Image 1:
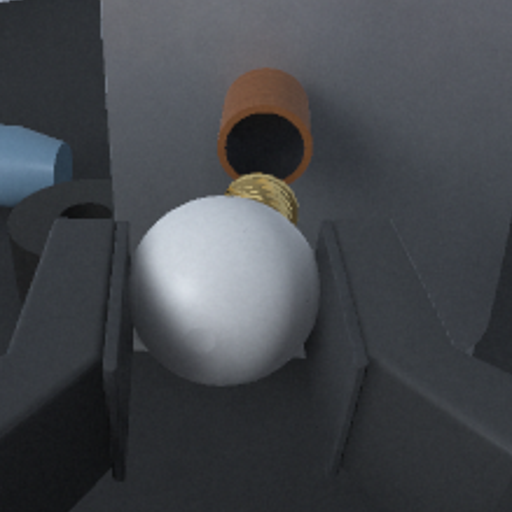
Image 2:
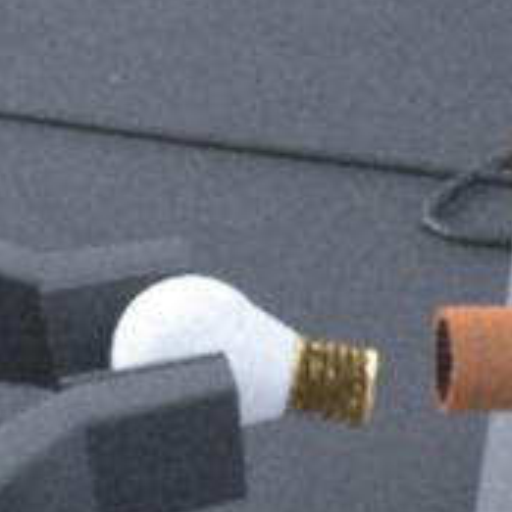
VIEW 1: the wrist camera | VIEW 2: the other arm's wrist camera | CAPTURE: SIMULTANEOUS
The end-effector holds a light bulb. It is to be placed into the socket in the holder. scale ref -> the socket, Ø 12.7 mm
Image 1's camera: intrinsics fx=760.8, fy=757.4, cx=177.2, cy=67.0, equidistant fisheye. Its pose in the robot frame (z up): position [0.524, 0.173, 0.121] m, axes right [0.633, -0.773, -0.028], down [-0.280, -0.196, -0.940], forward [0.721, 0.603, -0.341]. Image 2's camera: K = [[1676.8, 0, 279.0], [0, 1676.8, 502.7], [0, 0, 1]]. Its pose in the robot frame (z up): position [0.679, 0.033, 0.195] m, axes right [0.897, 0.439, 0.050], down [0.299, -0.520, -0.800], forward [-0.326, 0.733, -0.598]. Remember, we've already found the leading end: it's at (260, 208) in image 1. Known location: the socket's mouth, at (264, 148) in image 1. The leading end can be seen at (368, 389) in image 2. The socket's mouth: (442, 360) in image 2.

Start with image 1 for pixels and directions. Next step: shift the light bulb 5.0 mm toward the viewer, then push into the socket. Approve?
Not yet. Swing the light bulb's back end 8 degrees to the right and 8 degrees away from the viewer, pivoting on its leading end. Then make that move, and slide it straight in.
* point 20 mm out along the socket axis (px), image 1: (261, 213)
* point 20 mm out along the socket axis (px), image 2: (305, 362)
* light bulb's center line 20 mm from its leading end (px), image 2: (233, 365)
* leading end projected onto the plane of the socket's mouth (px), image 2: (438, 388)
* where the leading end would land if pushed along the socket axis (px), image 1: (262, 176)
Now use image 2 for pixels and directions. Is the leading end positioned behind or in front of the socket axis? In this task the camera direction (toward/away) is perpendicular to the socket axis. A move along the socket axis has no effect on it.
behind
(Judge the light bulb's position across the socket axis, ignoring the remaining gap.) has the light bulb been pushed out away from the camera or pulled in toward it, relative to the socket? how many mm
pushed out away from the camera, 2.9 mm
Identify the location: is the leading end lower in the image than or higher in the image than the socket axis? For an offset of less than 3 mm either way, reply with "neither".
lower
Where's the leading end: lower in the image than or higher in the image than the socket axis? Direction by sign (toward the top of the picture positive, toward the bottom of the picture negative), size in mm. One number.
-4.0
